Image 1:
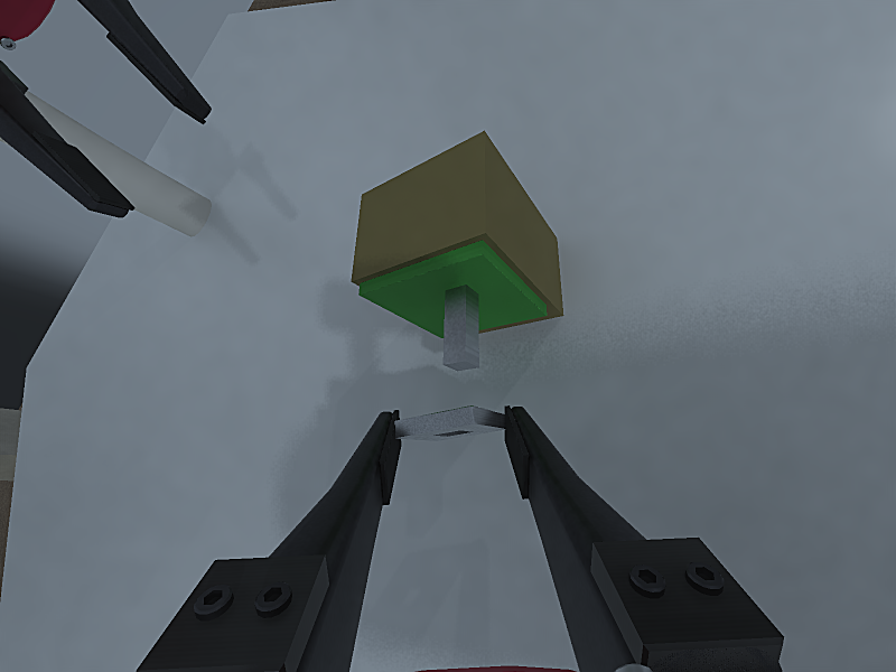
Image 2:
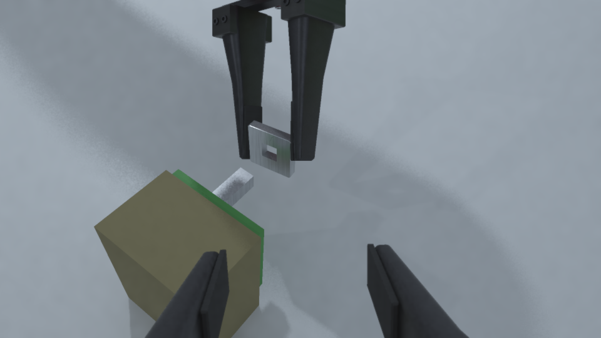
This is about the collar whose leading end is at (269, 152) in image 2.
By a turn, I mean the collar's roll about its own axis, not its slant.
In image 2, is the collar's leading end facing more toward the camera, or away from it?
toward
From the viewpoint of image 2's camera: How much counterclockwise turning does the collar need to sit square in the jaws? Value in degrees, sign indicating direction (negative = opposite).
27.2
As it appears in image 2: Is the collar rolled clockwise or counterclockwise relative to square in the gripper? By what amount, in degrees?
clockwise, 27.2°
